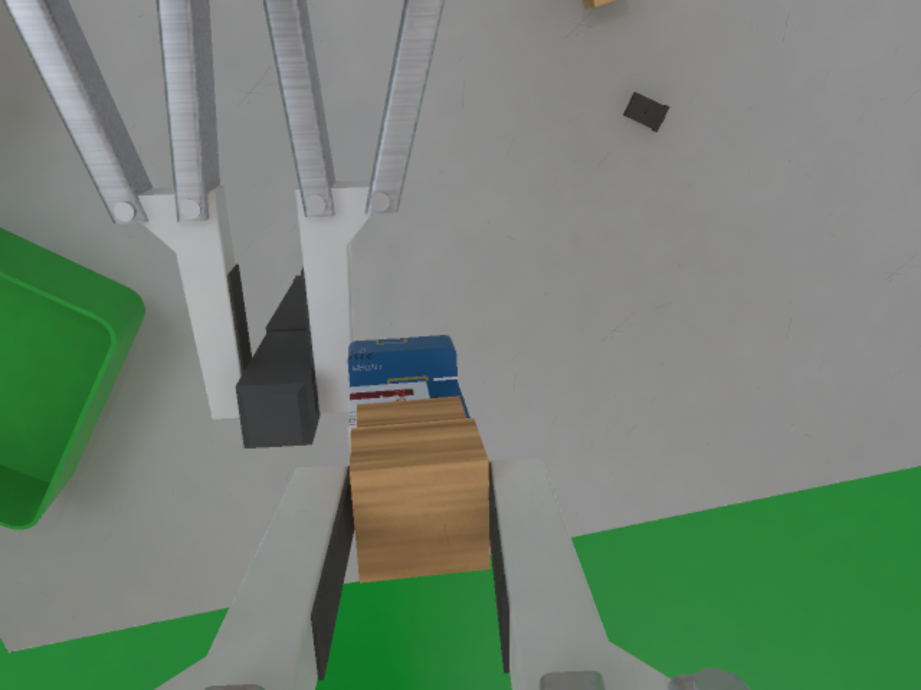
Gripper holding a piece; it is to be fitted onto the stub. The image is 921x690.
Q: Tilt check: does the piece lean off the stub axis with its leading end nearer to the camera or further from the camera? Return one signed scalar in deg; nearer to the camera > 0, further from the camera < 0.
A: -1
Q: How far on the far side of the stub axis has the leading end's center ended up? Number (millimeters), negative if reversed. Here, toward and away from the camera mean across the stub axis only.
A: -16.4
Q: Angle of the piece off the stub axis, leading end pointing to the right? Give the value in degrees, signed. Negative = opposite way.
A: -3
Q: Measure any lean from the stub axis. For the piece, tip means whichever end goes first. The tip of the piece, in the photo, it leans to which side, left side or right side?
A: left
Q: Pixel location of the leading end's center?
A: [403, 385]
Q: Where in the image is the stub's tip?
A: [273, 419]
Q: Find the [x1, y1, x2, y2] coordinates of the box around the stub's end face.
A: [242, 393, 302, 444]
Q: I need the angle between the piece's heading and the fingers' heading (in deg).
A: 6
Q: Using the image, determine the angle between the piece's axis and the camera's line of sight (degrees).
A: 23
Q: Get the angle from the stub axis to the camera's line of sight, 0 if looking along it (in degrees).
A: 27
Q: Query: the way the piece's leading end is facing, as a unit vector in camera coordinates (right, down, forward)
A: [-0.13, -0.33, 0.94]
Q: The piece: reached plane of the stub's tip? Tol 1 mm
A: Yes
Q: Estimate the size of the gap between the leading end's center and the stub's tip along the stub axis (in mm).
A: 0.9
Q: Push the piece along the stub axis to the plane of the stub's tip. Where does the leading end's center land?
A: [403, 384]
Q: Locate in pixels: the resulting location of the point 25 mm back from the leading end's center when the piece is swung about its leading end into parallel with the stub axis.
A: [402, 430]
